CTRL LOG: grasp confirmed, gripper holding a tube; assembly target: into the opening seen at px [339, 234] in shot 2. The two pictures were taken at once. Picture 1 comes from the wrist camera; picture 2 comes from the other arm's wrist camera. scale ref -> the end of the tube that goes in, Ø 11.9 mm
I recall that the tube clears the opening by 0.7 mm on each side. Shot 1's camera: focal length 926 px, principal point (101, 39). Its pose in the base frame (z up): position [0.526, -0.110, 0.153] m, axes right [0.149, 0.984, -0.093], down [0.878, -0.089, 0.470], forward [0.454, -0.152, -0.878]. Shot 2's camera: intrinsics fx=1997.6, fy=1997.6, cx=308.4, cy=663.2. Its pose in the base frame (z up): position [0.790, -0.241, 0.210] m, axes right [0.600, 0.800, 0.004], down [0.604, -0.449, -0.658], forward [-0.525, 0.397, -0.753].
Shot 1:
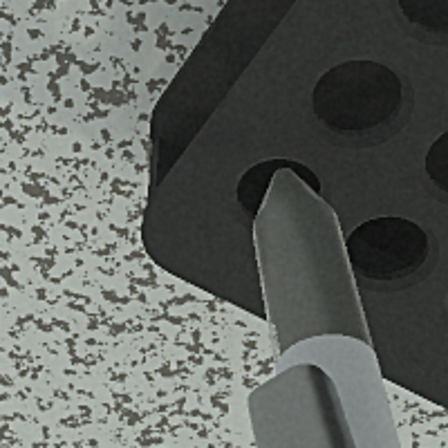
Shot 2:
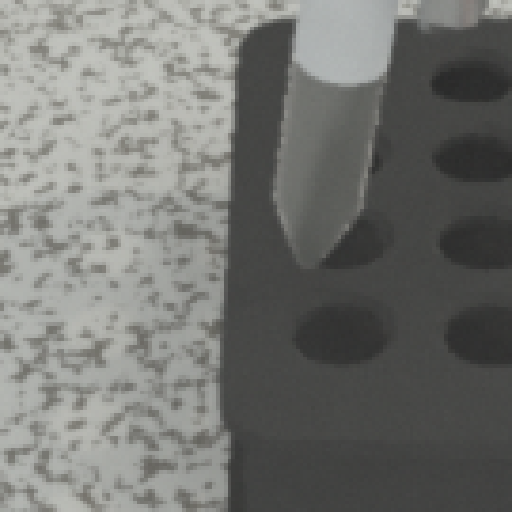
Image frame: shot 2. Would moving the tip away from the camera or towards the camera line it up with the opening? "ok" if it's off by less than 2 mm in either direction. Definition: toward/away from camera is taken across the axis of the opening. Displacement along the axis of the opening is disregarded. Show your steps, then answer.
Shot 2: tip at (307, 262), opening at (339, 234)
Shot 1: tip at (283, 175), opening at (358, 103)
Let g be the gap along the axis, d the offset away from shot 2's camera, and s the offset to the right in shot 2
s ≈ -4.5 mm
In shot 2 it looks -3.8 mm out along the axis: 0.8 g + 0.6 d + 0.01 s = -3.8
In shot 1 it looks 7.6 mm out along the axis: 0.55 g - 0.55 d + 0.64 s = 7.6
Solving: g = 5.5 mm, d = -13.6 mm
Answer: Away

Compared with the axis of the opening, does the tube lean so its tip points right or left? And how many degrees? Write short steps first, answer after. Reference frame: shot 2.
Tip at (307, 262)
30 mm back along its center line: (336, 79)
If it were straight, that would be at (308, 70)
The difference has a component of 28.3 px right
At about 7.89 px/mm, that's 28.3 / 7.89 = 3.6 mm
Its rear end leans asin(3.6 / 30) = 7° that way, so its tip points left
Answer: Left, 7°

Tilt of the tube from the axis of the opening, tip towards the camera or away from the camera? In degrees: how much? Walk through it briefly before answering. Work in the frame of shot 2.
If it were straight, the tube would be seen about 53° from end-on
It's seen about 50° from end-on
Its rear end leans 53 - 50 = 3° towards the camera, so its tip points away from the camera
Answer: Away, 3°
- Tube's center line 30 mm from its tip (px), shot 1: (320, 342)
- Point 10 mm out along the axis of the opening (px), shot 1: (369, 141)
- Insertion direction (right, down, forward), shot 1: [0.09, -0.47, 0.88]
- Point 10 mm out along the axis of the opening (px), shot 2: (340, 176)
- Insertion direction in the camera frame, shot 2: [0.00, 0.66, 0.75]
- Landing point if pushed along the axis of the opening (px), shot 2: (307, 293)
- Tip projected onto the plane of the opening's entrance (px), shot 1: (280, 154)
